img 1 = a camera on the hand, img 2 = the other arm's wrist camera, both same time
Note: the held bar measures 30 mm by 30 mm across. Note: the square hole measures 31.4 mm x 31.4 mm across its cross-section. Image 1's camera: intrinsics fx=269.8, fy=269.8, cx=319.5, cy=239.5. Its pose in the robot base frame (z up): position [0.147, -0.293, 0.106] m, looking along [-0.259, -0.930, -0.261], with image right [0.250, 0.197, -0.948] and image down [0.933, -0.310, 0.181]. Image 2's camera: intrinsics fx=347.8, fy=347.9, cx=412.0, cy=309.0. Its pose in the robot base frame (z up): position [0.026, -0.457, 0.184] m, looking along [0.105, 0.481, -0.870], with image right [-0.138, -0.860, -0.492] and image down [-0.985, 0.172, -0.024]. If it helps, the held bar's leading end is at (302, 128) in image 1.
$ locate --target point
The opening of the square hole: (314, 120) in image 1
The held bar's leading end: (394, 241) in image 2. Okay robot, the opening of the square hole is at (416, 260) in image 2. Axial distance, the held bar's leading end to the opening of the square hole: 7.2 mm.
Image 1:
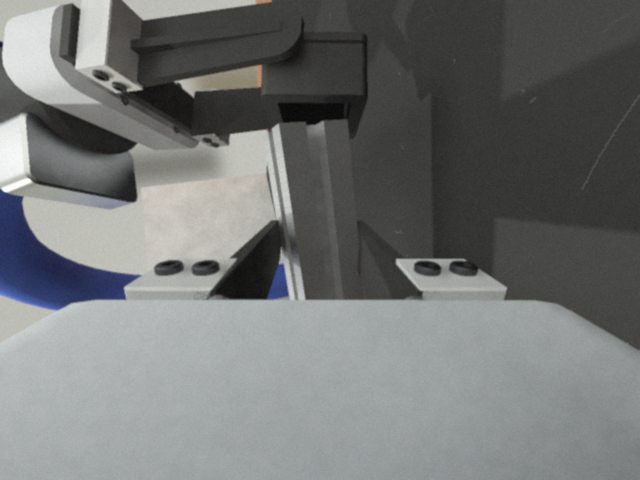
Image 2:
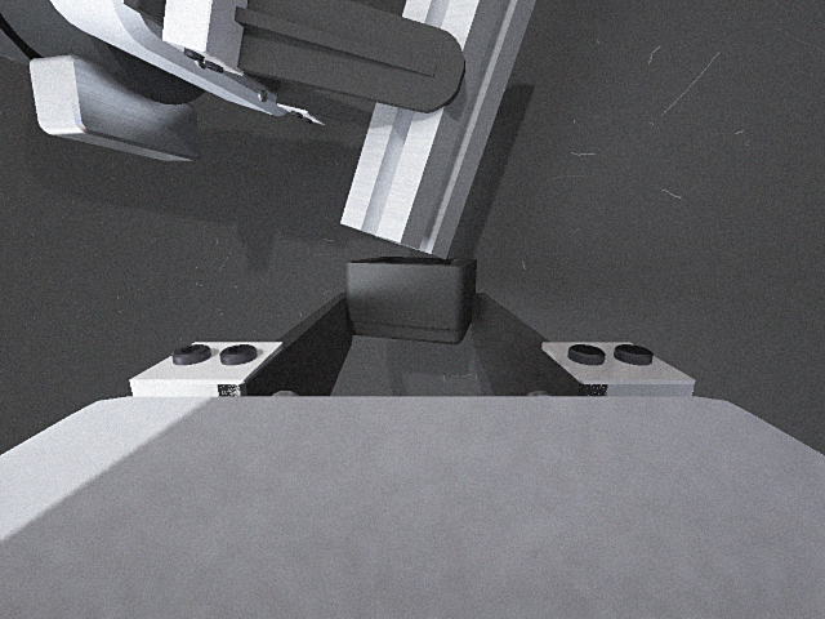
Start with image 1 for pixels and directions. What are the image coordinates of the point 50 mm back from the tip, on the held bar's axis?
(316, 235)
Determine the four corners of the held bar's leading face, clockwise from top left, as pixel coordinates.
(262, 136), (278, 123), (347, 119), (319, 131)
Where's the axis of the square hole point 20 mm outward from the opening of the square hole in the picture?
(314, 161)
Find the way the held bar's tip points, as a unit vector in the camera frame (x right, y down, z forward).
[-0.12, -0.96, -0.25]
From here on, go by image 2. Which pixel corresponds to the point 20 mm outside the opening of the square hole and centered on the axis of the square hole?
(417, 208)
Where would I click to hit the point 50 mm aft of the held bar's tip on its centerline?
(437, 108)
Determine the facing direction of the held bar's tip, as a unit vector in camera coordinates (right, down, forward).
[-0.32, 0.94, 0.15]
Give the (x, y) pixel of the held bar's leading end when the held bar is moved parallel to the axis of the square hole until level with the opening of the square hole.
(394, 260)
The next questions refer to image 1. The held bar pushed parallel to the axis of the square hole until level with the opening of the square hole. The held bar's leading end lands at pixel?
(302, 112)
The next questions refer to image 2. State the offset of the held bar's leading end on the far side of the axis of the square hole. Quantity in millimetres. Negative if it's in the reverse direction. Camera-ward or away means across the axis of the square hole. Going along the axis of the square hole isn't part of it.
-3.2
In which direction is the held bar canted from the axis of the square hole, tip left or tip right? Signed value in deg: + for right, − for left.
-18
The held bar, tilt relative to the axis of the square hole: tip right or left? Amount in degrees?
Left, 18°
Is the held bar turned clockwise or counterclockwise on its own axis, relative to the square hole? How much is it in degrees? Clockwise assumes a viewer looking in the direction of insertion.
Clockwise, 22°
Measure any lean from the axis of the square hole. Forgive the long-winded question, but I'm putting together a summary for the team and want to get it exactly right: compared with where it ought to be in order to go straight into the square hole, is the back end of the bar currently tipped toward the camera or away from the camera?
Away
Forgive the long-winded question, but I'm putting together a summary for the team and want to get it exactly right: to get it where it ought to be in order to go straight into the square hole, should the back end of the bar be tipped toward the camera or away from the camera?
Toward
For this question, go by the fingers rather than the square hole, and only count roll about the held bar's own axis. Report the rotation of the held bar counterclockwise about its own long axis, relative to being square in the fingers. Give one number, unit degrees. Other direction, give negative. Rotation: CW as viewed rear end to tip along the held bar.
-23
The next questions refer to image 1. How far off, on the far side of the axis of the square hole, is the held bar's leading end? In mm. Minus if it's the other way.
-7.2
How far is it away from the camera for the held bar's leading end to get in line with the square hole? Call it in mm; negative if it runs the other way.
7.2
